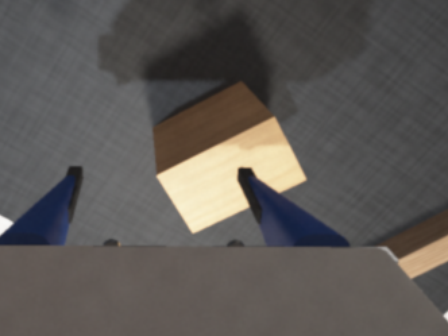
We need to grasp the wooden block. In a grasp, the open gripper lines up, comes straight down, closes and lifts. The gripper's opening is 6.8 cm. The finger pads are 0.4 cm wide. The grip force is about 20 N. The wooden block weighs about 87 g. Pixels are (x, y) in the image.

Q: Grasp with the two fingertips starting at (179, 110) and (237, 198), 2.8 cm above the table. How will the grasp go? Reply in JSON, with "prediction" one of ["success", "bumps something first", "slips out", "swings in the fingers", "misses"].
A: {"prediction": "success"}
